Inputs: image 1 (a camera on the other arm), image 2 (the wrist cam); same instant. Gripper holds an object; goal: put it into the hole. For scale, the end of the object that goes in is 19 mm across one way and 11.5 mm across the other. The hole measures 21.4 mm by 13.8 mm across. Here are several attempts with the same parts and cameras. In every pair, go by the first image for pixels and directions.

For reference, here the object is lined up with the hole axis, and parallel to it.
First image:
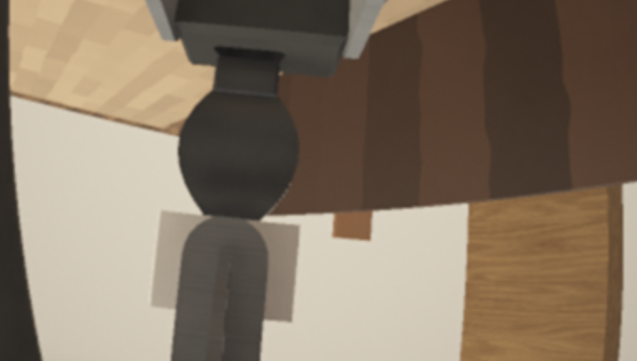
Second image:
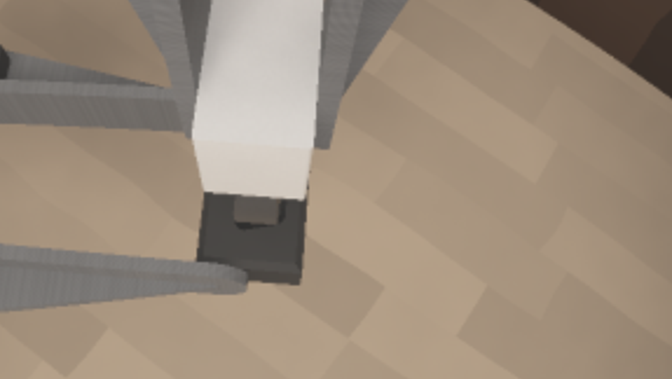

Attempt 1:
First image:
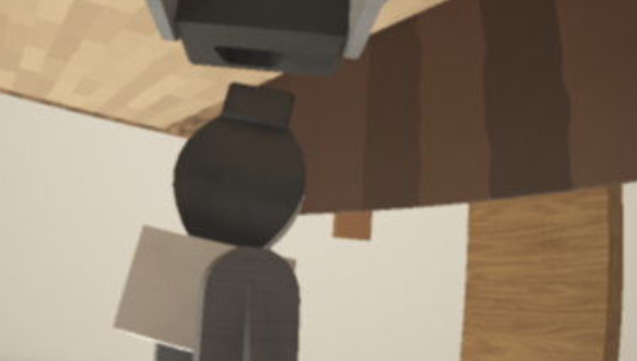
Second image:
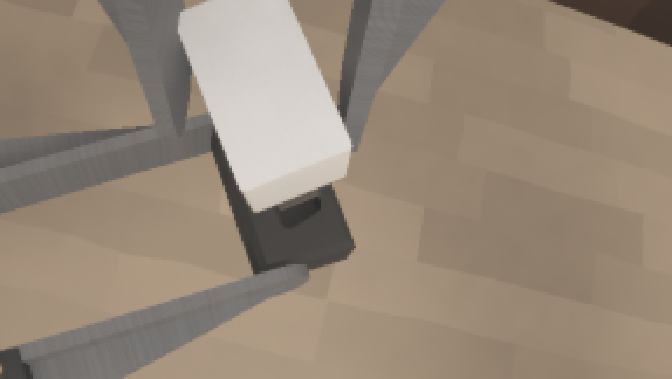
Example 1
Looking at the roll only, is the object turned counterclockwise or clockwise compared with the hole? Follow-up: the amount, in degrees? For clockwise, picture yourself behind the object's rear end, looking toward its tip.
counterclockwise, 3°

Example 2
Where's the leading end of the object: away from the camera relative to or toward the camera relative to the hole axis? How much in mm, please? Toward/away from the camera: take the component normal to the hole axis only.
toward, 4.6 mm

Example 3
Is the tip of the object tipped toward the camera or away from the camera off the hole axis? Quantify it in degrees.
away, 13°

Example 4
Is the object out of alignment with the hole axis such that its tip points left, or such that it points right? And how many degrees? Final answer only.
right, 8°
